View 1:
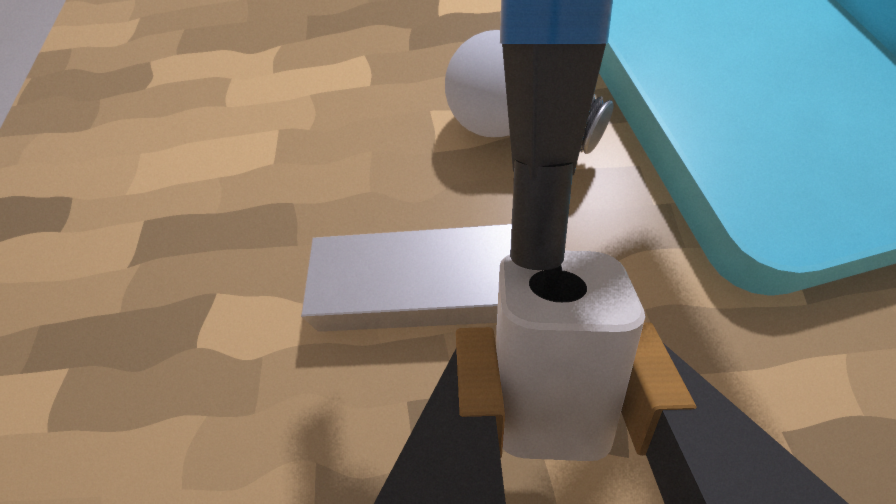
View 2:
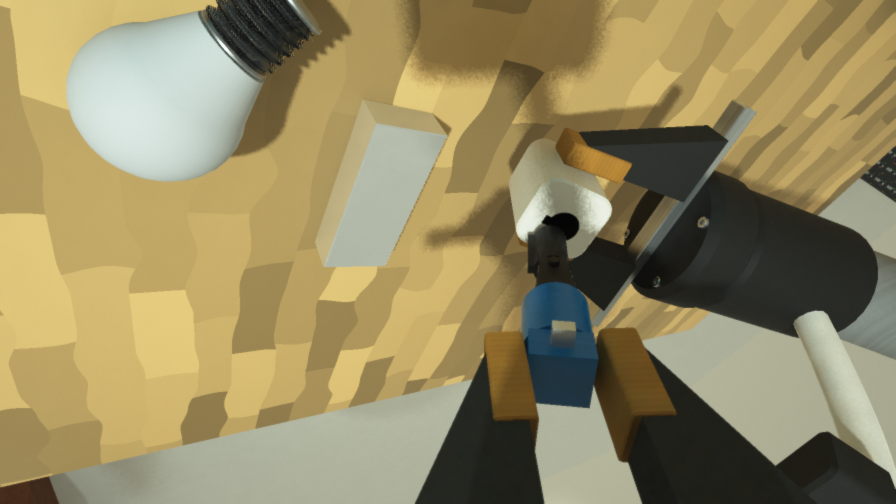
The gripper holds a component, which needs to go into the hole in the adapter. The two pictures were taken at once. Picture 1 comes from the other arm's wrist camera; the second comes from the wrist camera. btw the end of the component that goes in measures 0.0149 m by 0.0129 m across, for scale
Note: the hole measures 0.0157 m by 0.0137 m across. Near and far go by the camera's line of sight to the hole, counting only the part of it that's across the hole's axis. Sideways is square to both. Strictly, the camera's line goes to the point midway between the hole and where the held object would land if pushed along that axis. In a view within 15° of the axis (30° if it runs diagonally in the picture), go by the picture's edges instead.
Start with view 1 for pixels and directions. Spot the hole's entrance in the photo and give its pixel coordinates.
(557, 285)
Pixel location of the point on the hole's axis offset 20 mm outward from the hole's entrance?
(567, 209)
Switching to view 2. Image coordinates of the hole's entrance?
(562, 227)
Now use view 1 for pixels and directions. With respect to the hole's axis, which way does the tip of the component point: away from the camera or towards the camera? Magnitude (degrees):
7 deg towards
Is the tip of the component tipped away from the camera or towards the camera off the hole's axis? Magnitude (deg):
7 deg towards
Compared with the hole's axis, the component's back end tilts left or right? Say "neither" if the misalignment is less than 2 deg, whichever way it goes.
neither
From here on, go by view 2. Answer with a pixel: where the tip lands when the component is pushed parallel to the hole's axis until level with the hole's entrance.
(547, 232)
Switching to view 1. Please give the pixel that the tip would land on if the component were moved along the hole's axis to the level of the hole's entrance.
(535, 275)
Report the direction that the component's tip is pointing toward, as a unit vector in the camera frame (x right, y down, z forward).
[0.00, 0.91, 0.41]
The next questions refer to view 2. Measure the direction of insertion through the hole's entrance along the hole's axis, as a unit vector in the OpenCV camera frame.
[0.03, -0.55, 0.84]
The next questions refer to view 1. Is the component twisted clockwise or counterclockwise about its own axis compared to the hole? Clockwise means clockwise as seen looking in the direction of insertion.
Counterclockwise
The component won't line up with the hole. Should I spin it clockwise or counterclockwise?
Spin it 27° clockwise.
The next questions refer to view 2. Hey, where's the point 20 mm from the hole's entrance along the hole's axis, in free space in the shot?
(571, 254)
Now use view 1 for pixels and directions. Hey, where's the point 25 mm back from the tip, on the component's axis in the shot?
(544, 155)
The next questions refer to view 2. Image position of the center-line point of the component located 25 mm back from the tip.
(551, 272)
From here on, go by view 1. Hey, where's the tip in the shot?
(536, 258)
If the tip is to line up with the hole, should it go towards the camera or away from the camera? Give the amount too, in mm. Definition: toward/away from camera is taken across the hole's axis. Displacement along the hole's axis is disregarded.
3 mm towards
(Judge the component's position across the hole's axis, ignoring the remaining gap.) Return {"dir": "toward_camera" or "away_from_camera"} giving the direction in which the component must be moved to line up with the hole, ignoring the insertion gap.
{"dir": "toward_camera"}
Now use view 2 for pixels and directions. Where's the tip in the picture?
(549, 238)
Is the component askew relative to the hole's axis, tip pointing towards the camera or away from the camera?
Away
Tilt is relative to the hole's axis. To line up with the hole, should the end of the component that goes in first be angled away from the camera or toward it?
toward
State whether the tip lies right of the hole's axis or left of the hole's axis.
Left
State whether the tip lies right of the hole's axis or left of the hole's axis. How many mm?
6 mm left
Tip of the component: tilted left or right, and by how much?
Right by 5°
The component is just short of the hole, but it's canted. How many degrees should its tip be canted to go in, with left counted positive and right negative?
+5°
